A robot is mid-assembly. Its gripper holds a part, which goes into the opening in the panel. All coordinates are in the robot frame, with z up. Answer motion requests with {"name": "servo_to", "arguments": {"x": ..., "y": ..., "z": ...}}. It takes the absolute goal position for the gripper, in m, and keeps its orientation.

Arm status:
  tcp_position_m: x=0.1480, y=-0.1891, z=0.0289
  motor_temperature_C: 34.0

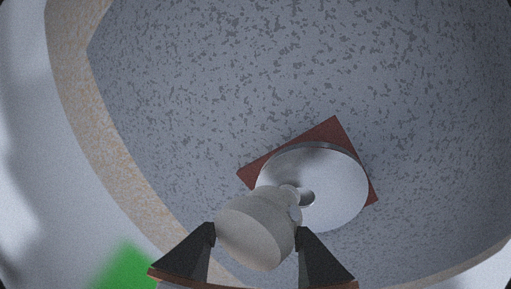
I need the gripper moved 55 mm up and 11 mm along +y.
{"name": "servo_to", "arguments": {"x": 0.1480, "y": -0.1781, "z": 0.0839}}
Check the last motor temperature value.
34.0 C
